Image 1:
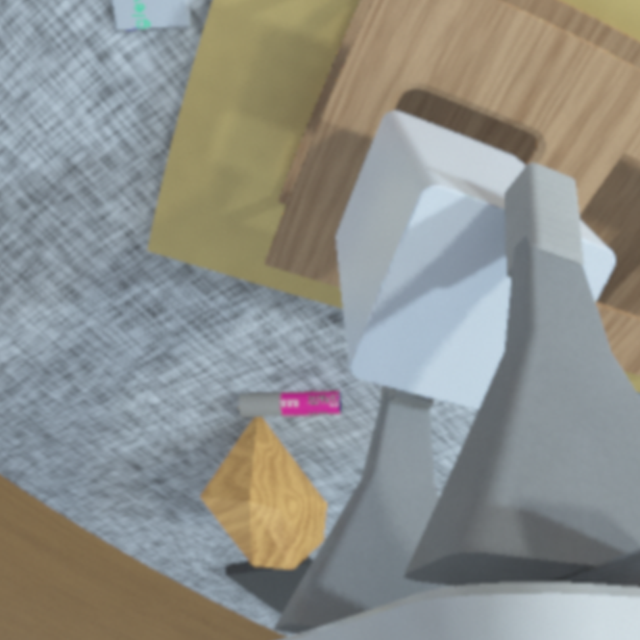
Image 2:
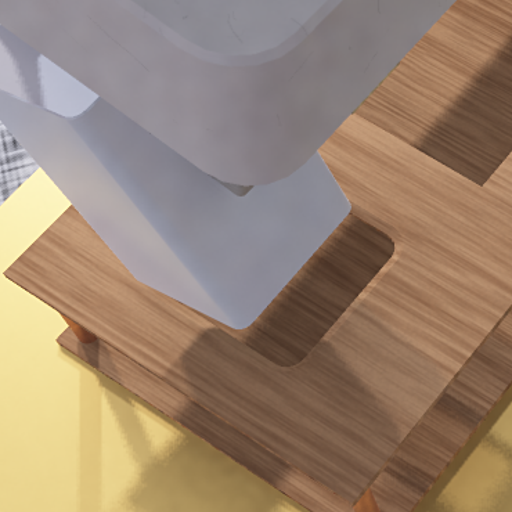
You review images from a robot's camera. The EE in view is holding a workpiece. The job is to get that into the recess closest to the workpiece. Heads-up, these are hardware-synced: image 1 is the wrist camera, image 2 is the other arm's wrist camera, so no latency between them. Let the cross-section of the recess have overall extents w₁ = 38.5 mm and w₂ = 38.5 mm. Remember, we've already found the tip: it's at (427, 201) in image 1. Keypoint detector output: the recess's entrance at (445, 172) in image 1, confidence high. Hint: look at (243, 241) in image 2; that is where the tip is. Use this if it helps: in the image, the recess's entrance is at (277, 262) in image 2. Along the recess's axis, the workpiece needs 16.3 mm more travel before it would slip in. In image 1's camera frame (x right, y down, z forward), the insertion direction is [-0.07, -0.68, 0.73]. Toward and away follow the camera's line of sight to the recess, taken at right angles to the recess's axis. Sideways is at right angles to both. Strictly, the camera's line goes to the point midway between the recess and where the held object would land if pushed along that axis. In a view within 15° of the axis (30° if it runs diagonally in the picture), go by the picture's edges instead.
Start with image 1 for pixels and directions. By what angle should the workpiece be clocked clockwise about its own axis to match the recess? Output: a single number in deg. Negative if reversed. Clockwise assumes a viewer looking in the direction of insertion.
0

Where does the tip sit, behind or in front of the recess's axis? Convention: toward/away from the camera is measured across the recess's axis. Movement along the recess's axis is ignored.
In front

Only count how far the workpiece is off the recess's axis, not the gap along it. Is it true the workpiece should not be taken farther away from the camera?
No

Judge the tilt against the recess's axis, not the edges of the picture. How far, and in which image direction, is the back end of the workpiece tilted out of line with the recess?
8° to the right

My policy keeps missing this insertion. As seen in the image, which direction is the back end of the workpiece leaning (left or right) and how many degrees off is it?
Right, 8 degrees

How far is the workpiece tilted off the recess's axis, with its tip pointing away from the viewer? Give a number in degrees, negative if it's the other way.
16

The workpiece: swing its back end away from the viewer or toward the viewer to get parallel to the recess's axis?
Away

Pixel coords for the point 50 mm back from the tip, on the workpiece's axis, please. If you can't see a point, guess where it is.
(472, 291)

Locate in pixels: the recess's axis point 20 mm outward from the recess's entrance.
(449, 217)

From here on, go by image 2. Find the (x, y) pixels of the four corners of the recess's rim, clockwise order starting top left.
(266, 160), (402, 241), (289, 372), (151, 283)

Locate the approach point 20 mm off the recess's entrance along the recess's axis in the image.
(256, 212)

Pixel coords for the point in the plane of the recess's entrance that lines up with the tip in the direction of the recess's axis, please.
(261, 280)

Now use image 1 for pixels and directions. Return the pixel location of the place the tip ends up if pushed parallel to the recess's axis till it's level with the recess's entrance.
(425, 165)

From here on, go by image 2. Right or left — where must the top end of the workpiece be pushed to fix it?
It must be pushed to the right.

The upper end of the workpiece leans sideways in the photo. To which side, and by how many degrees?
Left, 9°
